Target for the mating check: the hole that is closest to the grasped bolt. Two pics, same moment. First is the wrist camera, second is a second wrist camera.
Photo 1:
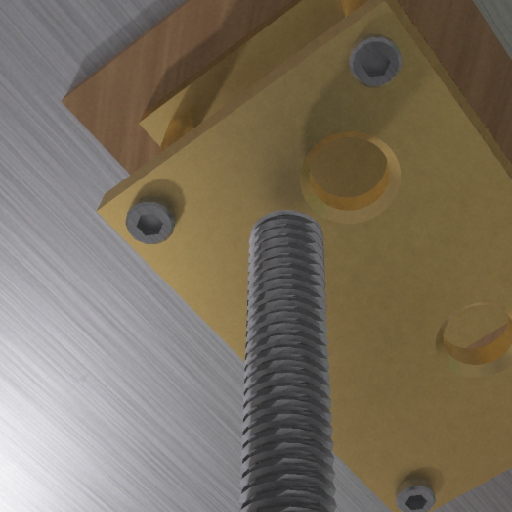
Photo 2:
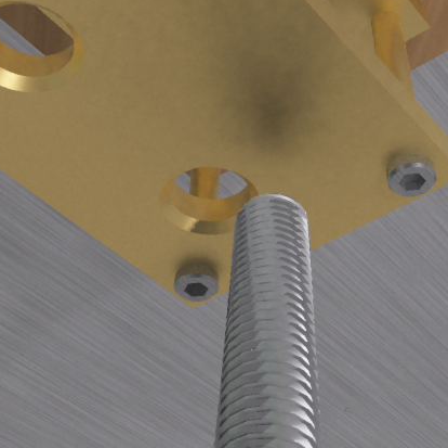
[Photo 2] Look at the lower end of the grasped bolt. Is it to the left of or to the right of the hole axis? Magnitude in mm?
right, 8.7 mm
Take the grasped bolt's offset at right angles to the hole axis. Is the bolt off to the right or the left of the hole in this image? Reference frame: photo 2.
The right
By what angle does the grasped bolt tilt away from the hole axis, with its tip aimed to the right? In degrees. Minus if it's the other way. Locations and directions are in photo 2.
1
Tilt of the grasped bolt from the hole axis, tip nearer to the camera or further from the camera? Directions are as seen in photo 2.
further
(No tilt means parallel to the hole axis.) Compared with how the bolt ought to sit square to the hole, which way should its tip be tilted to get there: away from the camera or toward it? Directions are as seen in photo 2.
Toward it
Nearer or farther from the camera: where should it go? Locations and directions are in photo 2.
farther
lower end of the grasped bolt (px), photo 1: [286, 233]
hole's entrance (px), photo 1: [350, 178]
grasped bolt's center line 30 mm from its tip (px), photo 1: [287, 444]
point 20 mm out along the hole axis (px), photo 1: [361, 251]
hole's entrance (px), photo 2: [209, 202]
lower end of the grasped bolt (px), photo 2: [272, 224]
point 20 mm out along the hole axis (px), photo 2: [200, 325]
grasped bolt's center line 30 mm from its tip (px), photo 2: [269, 381]
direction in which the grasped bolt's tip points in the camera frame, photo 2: [-0.03, -0.32, 0.95]
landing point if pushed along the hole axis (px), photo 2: [272, 180]
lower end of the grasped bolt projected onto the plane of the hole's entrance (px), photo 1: [287, 206]
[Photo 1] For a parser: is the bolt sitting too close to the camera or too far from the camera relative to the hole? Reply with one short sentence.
It is too far from the camera.
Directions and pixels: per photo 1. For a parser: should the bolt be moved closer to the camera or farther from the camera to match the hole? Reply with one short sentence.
It should be moved closer to the camera.
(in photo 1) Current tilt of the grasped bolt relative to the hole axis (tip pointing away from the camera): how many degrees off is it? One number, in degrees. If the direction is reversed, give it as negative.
-19
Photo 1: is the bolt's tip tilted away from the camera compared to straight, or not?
no
